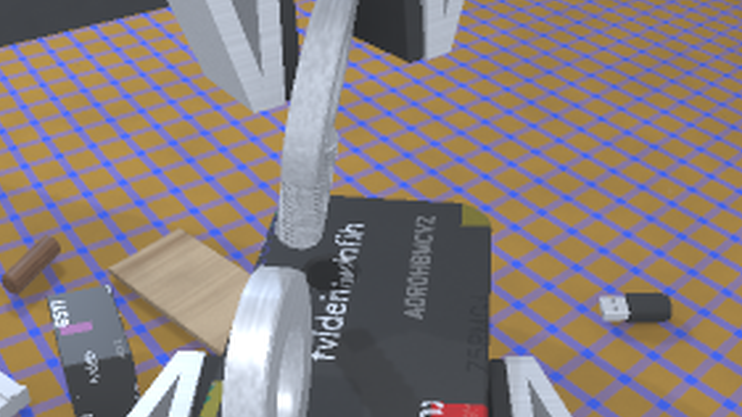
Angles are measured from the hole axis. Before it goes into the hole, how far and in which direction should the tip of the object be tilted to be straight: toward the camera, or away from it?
12.0° toward the camera
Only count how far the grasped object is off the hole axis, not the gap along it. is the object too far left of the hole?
yes
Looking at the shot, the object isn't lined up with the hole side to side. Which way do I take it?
Right
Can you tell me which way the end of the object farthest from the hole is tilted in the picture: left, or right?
Right
